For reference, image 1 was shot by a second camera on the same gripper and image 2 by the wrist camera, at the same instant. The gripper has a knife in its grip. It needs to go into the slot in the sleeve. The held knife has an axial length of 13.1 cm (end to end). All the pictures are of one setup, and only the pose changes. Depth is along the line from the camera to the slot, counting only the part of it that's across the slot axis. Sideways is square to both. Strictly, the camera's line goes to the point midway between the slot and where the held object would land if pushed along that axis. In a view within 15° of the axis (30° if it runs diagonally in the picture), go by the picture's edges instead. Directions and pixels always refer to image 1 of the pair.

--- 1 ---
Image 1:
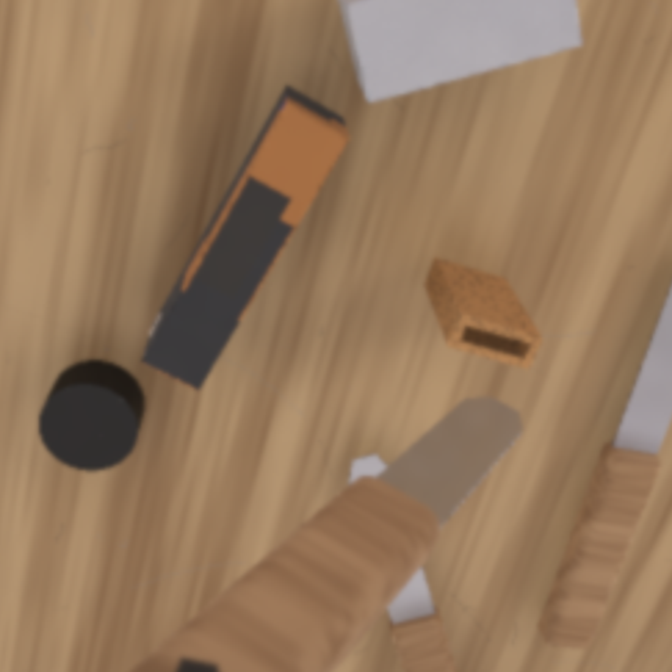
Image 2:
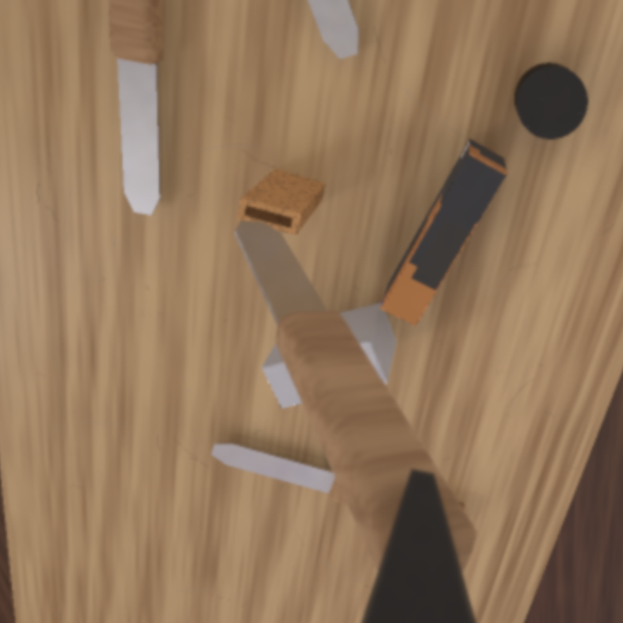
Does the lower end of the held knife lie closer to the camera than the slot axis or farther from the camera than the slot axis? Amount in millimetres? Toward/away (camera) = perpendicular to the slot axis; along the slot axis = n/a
farther, 3.8 mm
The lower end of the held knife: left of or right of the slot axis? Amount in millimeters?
left, 4.3 mm

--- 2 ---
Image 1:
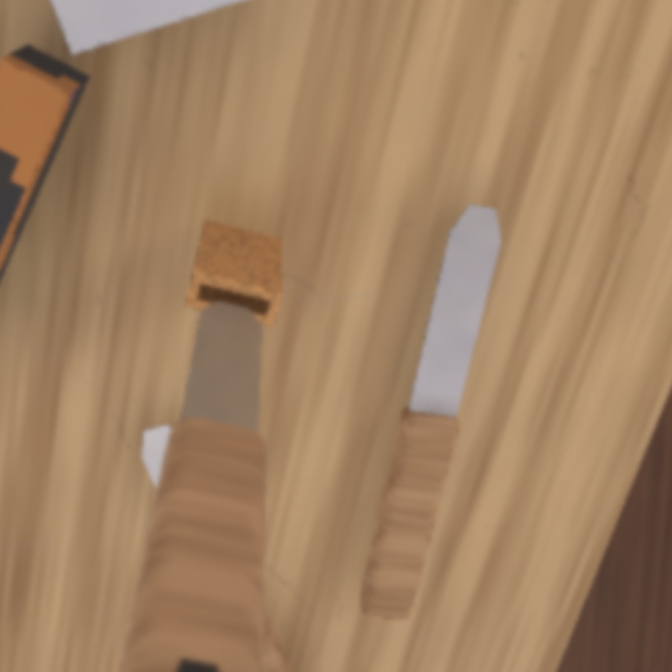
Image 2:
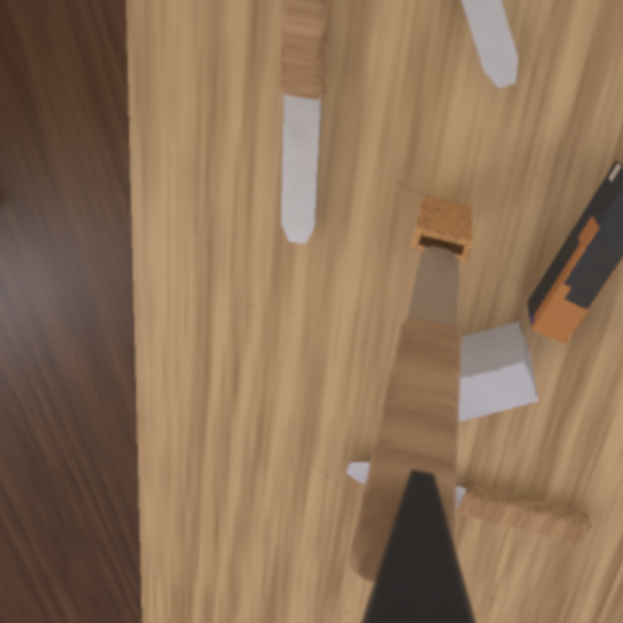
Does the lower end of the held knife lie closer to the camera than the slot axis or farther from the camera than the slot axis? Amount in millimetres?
0.0 mm
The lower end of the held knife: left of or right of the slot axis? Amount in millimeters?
0.0 mm

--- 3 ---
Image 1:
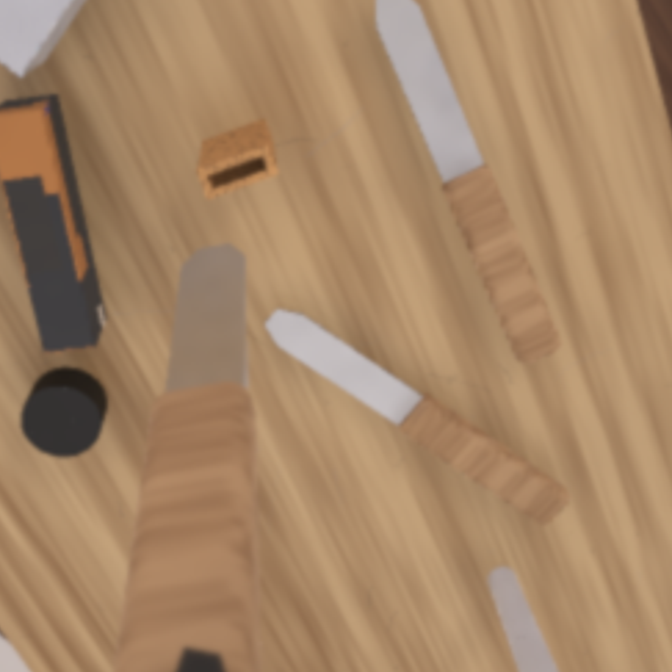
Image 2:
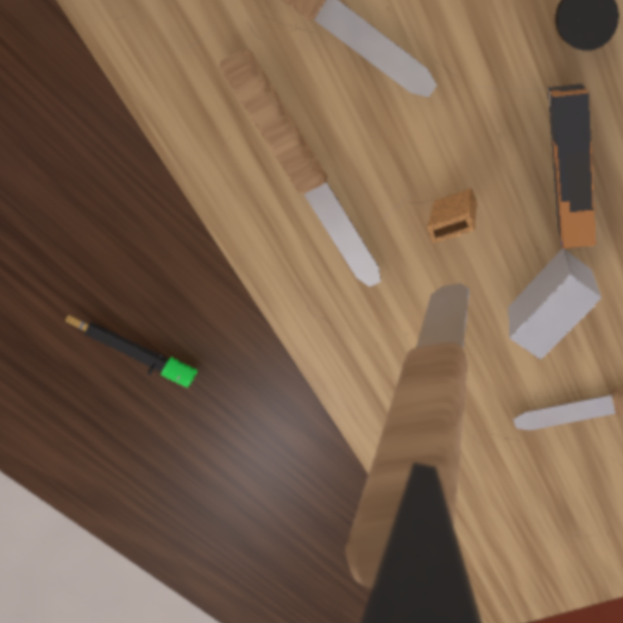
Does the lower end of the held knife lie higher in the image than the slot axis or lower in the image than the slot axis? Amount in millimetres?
lower, 1.4 mm
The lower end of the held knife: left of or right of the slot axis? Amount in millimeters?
left, 4.5 mm

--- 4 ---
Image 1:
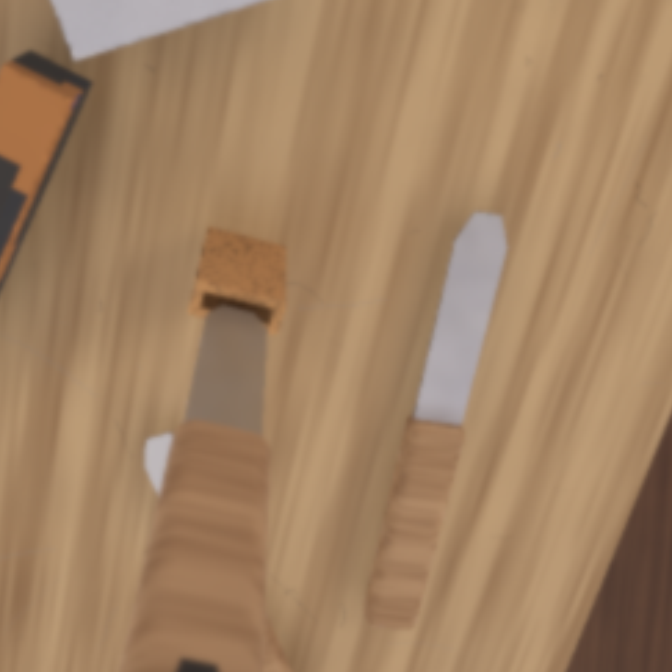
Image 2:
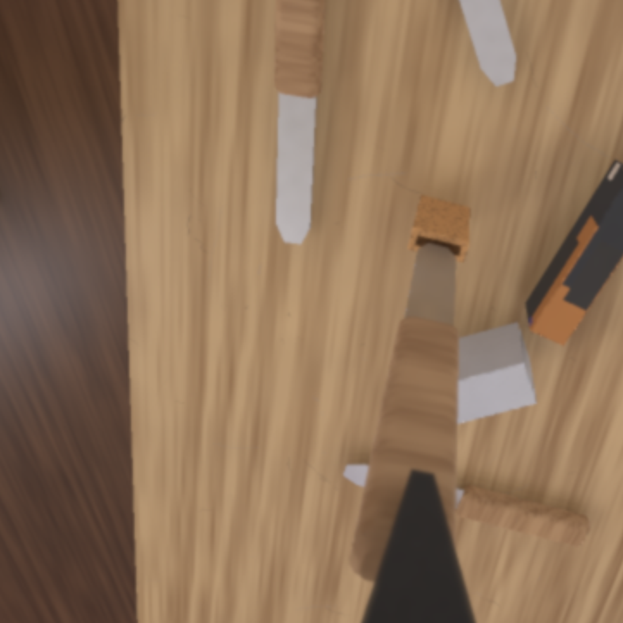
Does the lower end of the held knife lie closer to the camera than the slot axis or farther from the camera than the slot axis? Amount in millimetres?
farther, 0.1 mm
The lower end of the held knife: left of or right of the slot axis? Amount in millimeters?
right, 0.3 mm

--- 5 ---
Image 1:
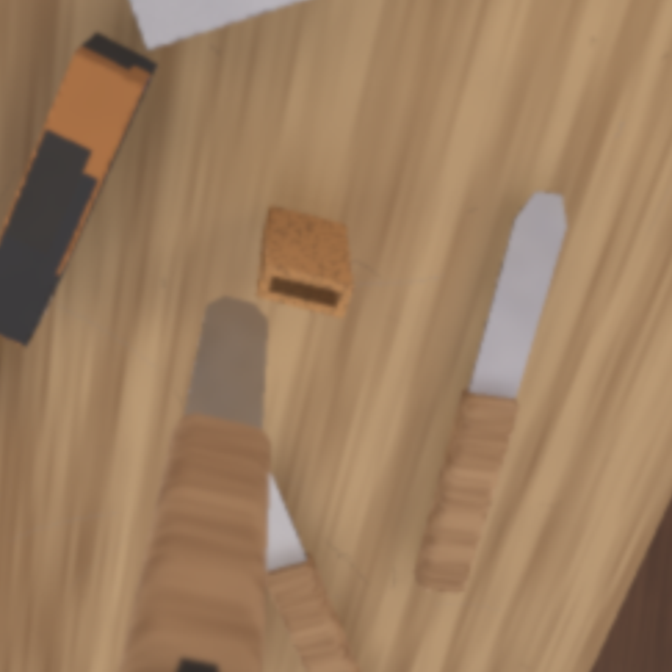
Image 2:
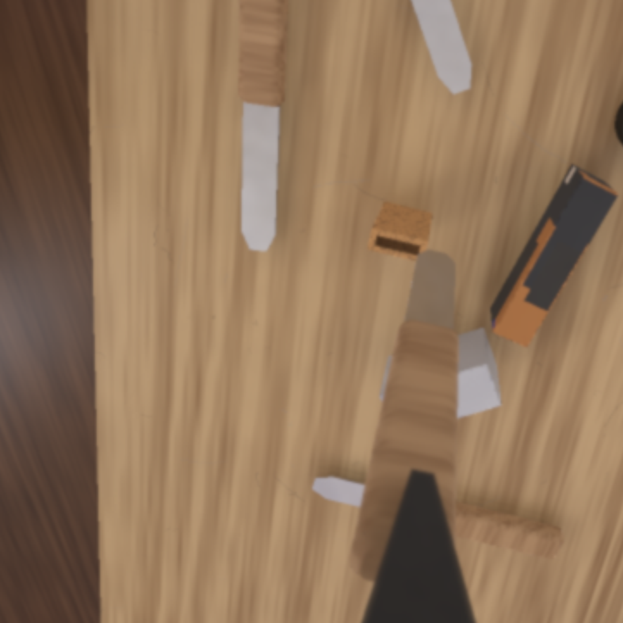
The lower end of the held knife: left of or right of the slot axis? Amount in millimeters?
left, 14.7 mm

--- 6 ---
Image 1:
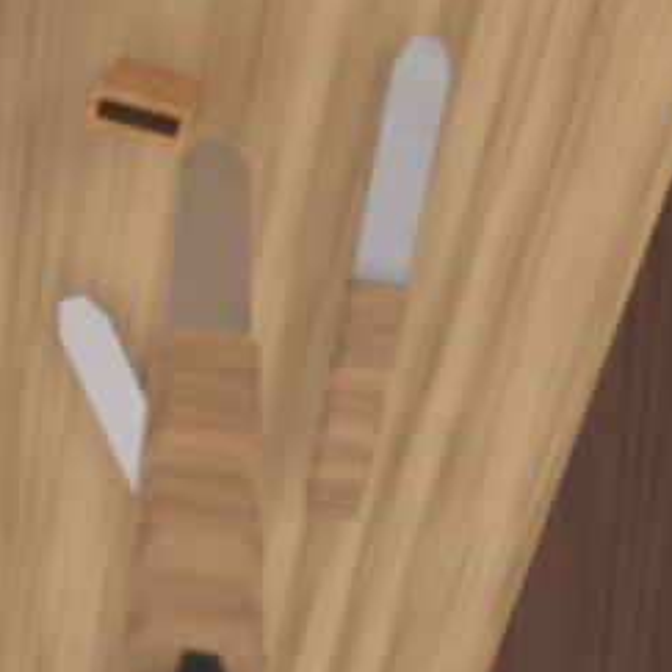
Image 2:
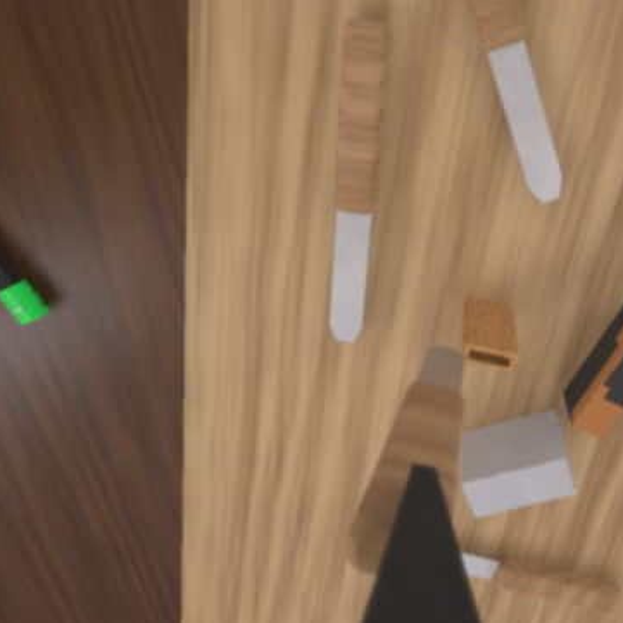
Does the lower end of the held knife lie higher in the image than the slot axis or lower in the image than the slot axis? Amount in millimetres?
lower, 5.1 mm
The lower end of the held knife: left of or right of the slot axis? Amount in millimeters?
right, 15.8 mm
